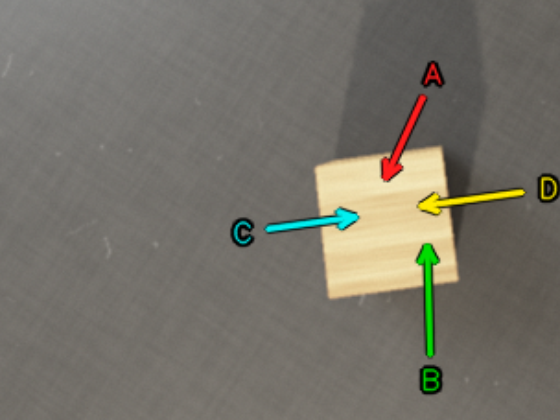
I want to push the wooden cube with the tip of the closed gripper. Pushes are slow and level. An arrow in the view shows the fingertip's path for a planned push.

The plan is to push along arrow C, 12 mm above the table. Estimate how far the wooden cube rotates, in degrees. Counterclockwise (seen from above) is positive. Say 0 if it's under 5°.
0
